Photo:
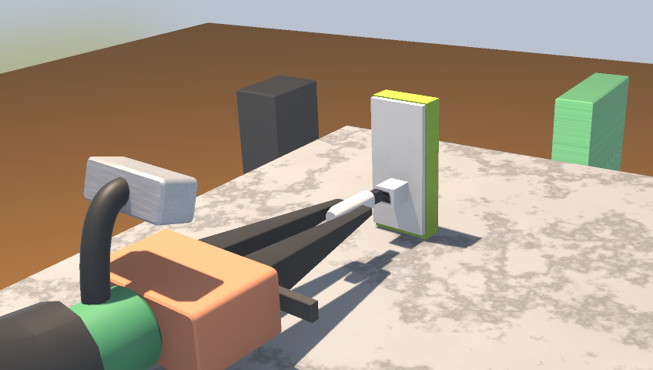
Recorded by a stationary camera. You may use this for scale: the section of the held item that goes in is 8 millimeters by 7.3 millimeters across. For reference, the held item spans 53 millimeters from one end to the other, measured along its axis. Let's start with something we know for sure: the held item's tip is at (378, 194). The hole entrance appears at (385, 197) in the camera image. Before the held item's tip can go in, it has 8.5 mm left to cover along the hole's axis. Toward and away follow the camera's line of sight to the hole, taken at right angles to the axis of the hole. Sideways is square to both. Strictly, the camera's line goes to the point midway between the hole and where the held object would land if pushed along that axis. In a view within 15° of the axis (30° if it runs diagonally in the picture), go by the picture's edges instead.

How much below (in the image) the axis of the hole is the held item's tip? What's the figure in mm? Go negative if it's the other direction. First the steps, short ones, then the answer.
Tip at (378, 194), hole at (385, 197)
Gap along the axis ≈ 8.5 mm
Pushed straight in, it lands at (385, 190)
Its miss has a component of 5.8 px toward the top of the picture
Scale that way ≈ 1.44 px/mm
Offset = 5.8 / 1.44 = 4.0 mm
=> -4.0
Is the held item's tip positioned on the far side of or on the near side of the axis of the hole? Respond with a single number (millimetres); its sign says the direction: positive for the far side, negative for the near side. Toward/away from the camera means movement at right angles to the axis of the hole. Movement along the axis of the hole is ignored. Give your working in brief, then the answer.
Tip at (378, 194), hole at (385, 197)
Gap along the axis ≈ 8.5 mm
Pushed straight in, it lands at (385, 190)
Its miss has a component of 4.0 px to the near side
Scale that way ≈ 1.09 px/mm
Offset = 4.0 / 1.09 = 3.7 mm
=> -3.7
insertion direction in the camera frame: [0.63, -0.31, 0.71]
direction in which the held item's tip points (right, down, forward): [0.62, -0.29, 0.73]
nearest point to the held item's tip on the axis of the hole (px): (377, 201)
